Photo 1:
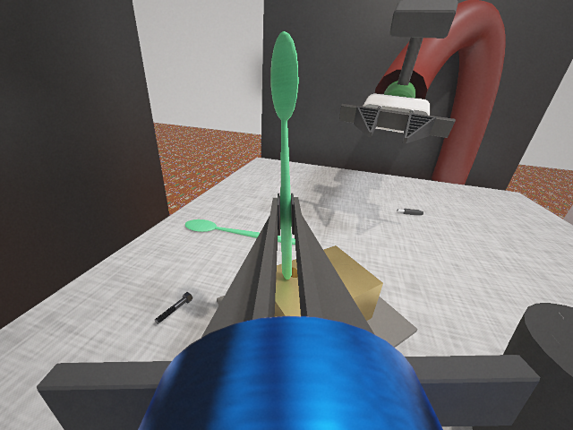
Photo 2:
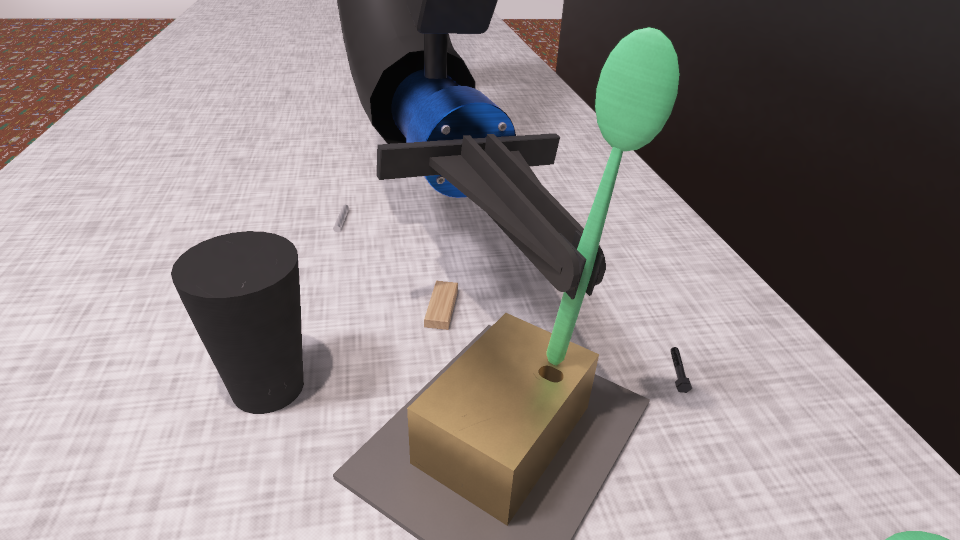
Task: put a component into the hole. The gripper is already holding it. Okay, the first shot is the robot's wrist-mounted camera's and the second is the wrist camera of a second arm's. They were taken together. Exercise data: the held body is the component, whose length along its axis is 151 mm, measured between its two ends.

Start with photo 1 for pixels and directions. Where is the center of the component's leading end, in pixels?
(286, 277)

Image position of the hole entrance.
(293, 272)

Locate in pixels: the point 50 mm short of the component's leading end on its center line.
(285, 216)

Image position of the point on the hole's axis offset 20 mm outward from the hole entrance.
(295, 251)

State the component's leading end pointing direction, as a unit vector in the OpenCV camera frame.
[0.01, 0.92, 0.39]

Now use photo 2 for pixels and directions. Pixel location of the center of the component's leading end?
(553, 361)

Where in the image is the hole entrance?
(551, 373)

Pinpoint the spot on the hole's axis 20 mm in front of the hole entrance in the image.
(555, 341)

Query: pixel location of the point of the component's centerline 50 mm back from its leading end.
(578, 279)

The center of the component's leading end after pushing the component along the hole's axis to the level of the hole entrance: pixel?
(553, 362)

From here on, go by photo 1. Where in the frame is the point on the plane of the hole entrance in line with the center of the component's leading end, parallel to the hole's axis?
(286, 277)

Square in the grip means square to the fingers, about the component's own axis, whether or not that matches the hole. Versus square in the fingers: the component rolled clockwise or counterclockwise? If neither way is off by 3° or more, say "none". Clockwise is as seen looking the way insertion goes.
Counterclockwise

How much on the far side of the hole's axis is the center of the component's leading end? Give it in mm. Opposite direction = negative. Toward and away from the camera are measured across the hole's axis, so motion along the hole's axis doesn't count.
-6.6

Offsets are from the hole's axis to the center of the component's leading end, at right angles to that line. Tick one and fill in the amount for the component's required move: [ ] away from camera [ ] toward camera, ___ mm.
Away from camera, 6.6 mm

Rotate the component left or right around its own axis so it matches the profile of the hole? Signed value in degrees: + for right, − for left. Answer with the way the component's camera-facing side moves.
1

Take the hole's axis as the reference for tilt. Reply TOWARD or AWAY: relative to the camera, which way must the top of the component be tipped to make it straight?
TOWARD

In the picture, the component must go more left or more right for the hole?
More right

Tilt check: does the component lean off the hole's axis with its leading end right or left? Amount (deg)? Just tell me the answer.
Right, 5°

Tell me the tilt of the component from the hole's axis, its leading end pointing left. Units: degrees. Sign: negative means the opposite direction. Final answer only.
-5
